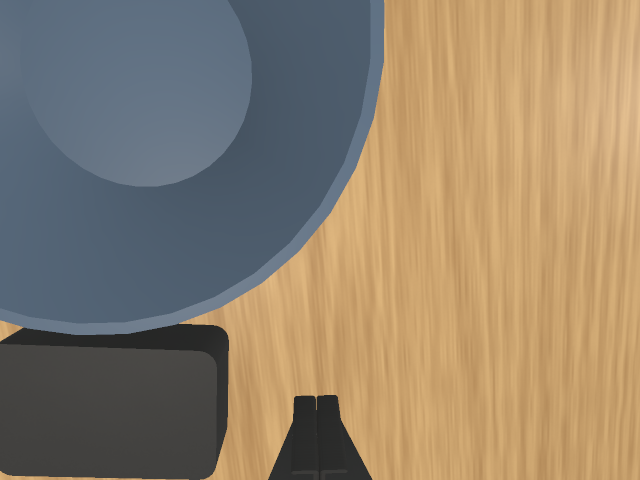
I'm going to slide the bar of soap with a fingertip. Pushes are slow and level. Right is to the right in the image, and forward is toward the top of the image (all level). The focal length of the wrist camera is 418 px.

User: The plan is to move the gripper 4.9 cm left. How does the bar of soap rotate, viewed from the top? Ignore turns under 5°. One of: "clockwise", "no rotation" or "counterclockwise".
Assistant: no rotation

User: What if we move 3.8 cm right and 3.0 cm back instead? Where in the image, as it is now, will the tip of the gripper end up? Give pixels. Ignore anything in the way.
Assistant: (410, 475)

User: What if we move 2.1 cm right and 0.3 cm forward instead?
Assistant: (371, 399)

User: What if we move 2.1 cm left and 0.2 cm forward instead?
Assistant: (261, 403)

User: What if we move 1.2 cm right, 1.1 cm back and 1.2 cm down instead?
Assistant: (344, 414)

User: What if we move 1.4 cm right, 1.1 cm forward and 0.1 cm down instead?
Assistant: (352, 380)

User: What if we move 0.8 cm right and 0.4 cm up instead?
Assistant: (336, 413)
